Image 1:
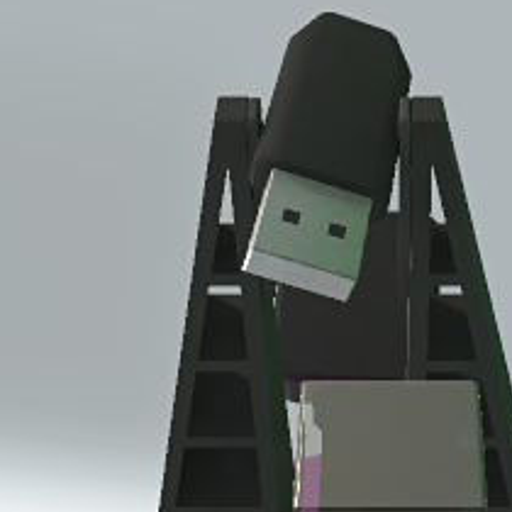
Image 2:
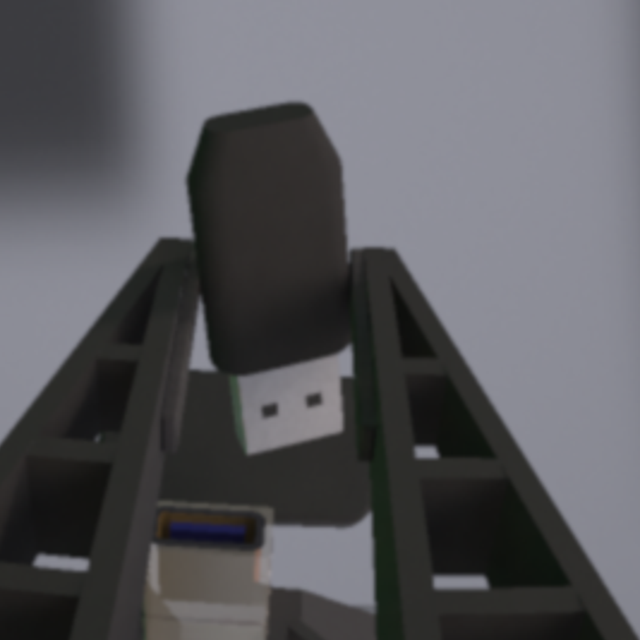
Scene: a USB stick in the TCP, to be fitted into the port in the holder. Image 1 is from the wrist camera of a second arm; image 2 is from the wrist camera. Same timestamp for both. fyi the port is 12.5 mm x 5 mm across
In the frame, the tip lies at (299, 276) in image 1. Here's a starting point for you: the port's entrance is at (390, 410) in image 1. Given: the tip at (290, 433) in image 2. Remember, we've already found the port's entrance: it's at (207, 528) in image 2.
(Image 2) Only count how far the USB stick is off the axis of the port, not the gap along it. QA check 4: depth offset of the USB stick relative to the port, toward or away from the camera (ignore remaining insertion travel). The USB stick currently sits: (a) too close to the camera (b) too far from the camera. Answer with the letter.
a
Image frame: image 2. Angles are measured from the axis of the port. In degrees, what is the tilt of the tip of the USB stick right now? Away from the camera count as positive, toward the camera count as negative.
-4°
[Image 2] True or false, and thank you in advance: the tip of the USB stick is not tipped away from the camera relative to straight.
True
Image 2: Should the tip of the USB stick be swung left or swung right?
It should be swung left.
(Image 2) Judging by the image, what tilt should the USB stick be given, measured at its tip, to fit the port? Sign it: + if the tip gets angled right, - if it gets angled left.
-7°
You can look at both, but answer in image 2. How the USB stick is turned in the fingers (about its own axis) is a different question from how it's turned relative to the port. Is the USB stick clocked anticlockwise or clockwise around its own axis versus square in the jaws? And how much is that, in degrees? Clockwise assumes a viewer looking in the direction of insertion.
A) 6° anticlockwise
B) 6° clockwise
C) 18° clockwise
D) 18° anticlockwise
D
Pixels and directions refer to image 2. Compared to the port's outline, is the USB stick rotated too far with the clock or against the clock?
against
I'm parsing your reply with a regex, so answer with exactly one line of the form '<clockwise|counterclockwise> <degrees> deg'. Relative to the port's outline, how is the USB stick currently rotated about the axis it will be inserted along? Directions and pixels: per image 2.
counterclockwise 18 deg
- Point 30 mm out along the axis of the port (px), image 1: (390, 191)
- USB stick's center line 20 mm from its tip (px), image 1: (330, 144)
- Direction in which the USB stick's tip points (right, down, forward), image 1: [-0.13, 0.69, -0.71]
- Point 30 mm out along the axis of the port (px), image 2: (209, 343)
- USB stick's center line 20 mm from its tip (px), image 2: (275, 289)
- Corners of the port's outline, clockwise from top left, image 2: (160, 511), (256, 517), (255, 544), (156, 538)
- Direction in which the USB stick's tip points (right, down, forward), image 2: [0.09, 0.94, 0.32]
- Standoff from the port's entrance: 17.5 mm
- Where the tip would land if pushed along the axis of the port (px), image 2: (283, 535)
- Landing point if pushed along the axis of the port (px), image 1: (288, 413)
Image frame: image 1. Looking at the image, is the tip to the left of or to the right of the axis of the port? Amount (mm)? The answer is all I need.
9.7 mm left
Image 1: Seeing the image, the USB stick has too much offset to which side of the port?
The left
